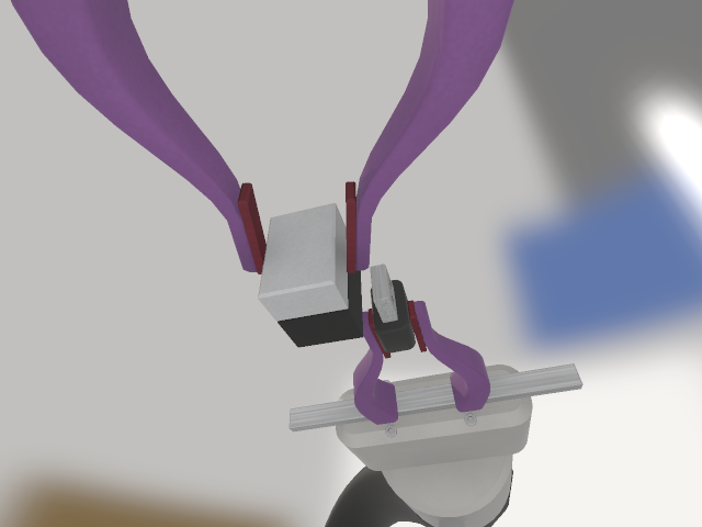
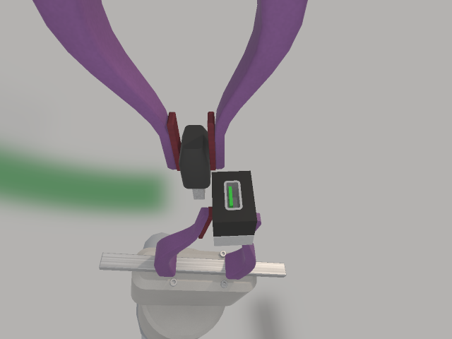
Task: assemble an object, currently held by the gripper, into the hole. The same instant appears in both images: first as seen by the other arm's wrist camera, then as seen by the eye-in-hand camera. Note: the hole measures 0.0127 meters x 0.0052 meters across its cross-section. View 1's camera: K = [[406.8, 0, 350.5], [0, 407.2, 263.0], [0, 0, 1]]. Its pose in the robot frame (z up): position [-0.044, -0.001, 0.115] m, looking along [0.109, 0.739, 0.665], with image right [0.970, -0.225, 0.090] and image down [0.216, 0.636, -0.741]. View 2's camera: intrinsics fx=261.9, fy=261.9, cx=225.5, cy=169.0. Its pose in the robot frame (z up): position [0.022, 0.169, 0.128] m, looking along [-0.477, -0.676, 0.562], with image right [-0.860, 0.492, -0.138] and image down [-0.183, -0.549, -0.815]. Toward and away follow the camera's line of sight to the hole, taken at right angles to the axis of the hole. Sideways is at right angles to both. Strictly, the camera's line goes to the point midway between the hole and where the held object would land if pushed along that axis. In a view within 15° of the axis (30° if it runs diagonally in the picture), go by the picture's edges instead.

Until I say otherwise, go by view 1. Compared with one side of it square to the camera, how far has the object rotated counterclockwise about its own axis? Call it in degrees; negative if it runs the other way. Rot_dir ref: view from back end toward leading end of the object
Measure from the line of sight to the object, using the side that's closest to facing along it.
12
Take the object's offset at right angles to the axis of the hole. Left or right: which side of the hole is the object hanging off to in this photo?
right
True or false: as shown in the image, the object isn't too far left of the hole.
True
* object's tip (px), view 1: [379, 281]
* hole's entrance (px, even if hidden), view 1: [330, 301]
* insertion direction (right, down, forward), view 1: [-0.28, -0.61, -0.74]
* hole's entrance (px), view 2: [232, 194]
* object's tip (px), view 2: [199, 187]
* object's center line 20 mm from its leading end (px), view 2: [196, 157]
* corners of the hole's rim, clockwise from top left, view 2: [226, 182], [237, 182], [240, 207], [227, 208]
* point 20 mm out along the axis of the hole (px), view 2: [234, 164]
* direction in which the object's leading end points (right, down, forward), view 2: [-0.01, 0.62, 0.78]
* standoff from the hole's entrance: 0.1 mm
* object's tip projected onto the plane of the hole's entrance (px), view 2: [200, 188]
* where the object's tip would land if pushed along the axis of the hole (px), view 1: [379, 281]
